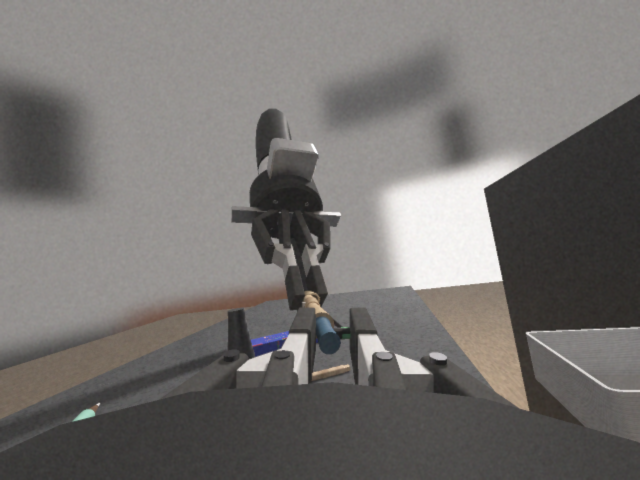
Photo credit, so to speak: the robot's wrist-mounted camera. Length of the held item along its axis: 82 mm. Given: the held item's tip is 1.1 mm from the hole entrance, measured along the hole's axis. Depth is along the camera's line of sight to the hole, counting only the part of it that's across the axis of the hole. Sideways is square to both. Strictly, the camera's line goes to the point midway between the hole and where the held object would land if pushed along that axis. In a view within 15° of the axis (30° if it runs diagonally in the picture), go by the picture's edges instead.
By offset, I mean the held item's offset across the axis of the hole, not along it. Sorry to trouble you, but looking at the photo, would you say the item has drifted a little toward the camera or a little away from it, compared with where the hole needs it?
toward
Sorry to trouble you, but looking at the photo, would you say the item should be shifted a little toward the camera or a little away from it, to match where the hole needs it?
away
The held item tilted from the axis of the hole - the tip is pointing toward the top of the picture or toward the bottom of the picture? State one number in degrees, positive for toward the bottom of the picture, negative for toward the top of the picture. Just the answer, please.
-9
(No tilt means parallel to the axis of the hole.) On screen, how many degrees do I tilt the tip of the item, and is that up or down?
9°, down
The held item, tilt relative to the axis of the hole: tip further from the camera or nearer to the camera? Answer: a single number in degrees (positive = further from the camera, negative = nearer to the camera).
9
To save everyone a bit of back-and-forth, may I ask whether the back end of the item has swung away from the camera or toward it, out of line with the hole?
Toward
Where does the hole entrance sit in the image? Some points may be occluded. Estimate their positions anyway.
(313, 300)
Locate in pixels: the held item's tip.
(308, 299)
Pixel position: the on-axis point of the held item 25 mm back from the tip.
(312, 308)
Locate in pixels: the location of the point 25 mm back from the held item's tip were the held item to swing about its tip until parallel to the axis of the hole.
(320, 305)
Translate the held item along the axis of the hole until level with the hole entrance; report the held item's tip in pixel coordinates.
(308, 299)
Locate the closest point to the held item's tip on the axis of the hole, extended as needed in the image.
(313, 300)
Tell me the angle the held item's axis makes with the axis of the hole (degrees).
12
